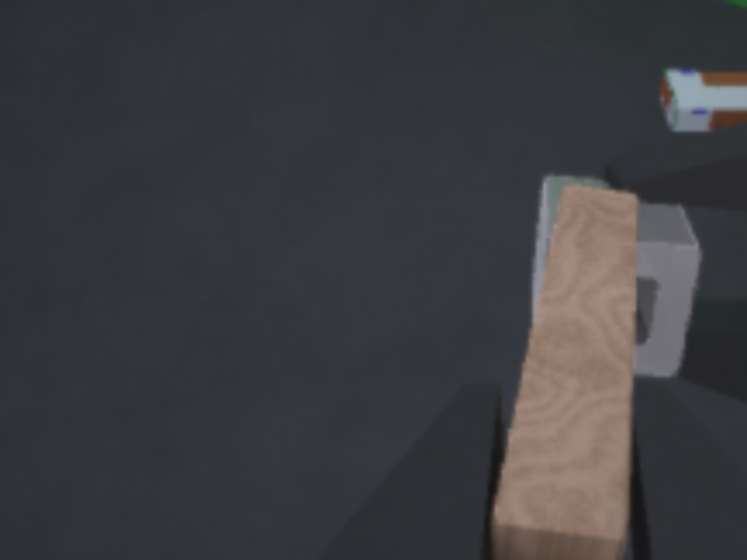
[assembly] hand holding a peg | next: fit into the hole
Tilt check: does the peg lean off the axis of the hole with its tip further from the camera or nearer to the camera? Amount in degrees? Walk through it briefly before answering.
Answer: Tip at (595, 221)
50 mm back along its center line: (571, 419)
If it were straight, that would be at (630, 395)
The difference has a component of 14.6 px further from the camera
At about 7.31 px/mm, that's 14.6 / 7.31 = 2.0 mm
Its rear end leans asin(2.0 / 50) = 2° that way, so its tip points nearer to the camera
=> 2° nearer
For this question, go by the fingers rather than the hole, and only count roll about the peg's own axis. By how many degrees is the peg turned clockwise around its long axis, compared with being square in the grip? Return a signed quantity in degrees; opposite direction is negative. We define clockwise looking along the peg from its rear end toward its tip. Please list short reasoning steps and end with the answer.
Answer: Across its tip, its midline runs from (562, 216) to (629, 225)
Square in the fingers, that would run from (562, 220) to (629, 222)
So it's rolled about 7° clockwise
=> +7
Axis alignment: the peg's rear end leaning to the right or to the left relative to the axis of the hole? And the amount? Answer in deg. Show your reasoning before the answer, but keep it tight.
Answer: Tip at (595, 221)
50 mm back along its center line: (571, 419)
If it were straight, that would be at (630, 395)
The difference has a component of 62.9 px to the left
At about 9.0 px/mm, that's 62.9 / 9.0 = 7.0 mm
Its rear end leans asin(7.0 / 50) = 8° that way, so its tip points to the right
=> 8° left
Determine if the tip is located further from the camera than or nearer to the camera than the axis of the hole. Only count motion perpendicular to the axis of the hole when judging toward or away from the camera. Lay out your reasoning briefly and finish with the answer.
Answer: Tip at (595, 221), hole at (616, 310)
Gap along the axis ≈ 1.6 mm
Pushed straight in, it lands at (595, 217)
Its miss has a component of 95.7 px nearer to the camera
Scale that way ≈ 5.35 px/mm
Offset = 95.7 / 5.35 = 17.9 mm
=> Nearer
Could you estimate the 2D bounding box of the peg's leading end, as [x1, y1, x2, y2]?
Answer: [558, 186, 634, 254]
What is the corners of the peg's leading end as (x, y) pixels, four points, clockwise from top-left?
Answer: (566, 186), (634, 195), (624, 254), (558, 245)
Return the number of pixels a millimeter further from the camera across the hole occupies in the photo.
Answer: 5.1
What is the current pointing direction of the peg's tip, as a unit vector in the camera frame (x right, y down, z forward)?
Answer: [0.08, -0.48, 0.87]
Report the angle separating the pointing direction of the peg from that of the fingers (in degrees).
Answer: 6
